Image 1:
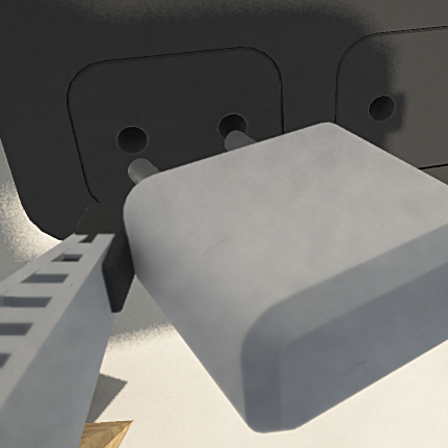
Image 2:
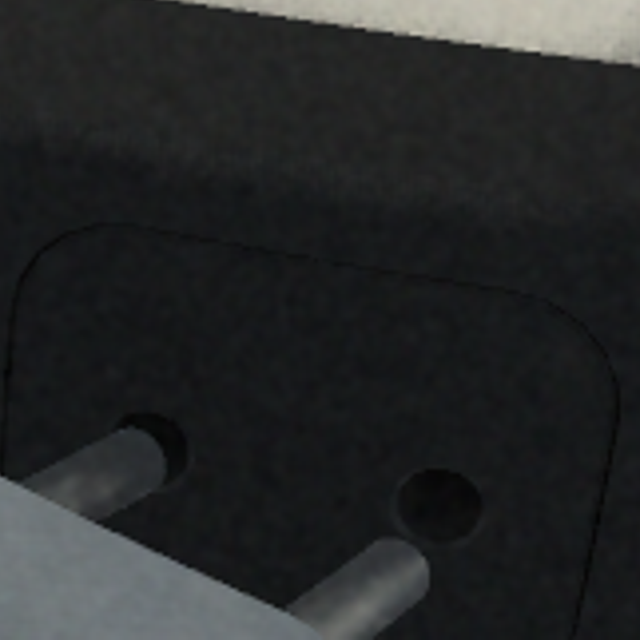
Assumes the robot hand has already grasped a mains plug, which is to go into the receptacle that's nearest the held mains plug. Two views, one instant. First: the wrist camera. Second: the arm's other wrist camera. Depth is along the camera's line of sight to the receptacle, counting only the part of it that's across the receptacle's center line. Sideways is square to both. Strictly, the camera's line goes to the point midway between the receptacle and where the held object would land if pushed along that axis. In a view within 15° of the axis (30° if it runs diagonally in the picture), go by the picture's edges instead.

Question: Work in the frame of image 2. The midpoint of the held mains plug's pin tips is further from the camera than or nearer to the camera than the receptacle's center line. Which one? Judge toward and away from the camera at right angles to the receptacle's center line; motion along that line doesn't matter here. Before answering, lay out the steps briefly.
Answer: Image 2: leading end at (267, 511), receptacle at (290, 481)
Image 1: leading end at (187, 154), receptacle at (183, 134)
Let g be the gap along the axis, d the offset away from image 2's camera, and s the offset to the right in image 2
s ≈ -0.4 mm
In image 2 it looks 2.3 mm out along the axis: 0.51 g + 0.86 d = 2.3
In image 1 it looks 3.6 mm out along the axis: 0.43 g - 0.83 d - 0.35 s = 3.6
Solving: g = 6.2 mm, d = -1.0 mm
=> Nearer
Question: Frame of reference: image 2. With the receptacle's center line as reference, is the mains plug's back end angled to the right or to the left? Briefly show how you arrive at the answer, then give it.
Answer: Leading end at (267, 511)
10 mm back along its center line: (165, 576)
If it were straight, that would be at (222, 592)
The difference has a component of 57.3 px to the left
At about 17.7 px/mm, that's 57.3 / 17.7 = 3.2 mm
Its back end leans asin(3.2 / 10) = 19° that way, so its leading end points to the right
=> Left
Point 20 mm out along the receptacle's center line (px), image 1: (196, 187)
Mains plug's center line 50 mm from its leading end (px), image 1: (366, 302)
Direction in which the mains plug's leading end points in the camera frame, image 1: [-0.56, -0.44, 0.70]
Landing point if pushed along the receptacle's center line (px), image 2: (291, 466)
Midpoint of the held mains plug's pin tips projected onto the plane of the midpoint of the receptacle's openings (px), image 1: (184, 139)
